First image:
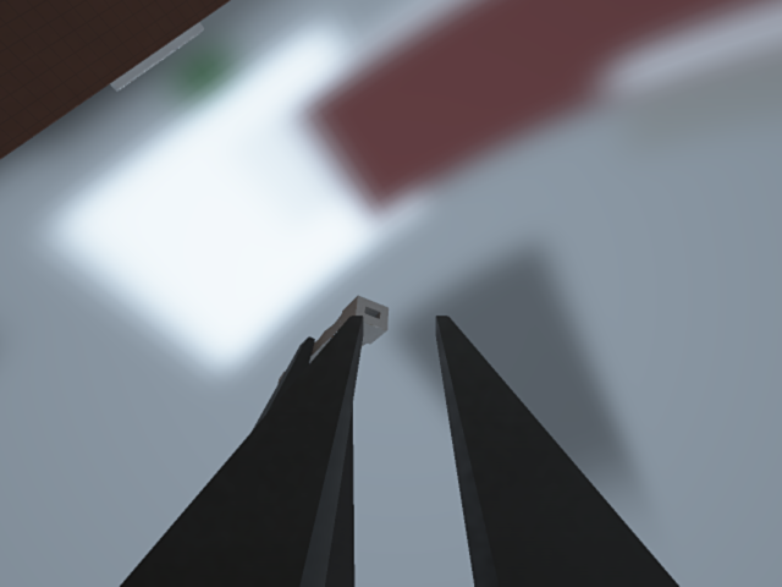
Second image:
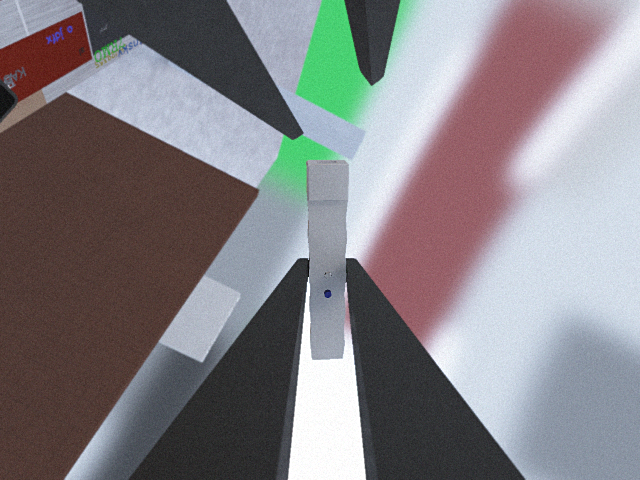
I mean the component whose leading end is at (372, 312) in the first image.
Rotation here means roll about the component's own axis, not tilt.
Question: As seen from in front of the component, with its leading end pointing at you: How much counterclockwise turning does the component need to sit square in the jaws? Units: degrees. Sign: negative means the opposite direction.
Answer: -5
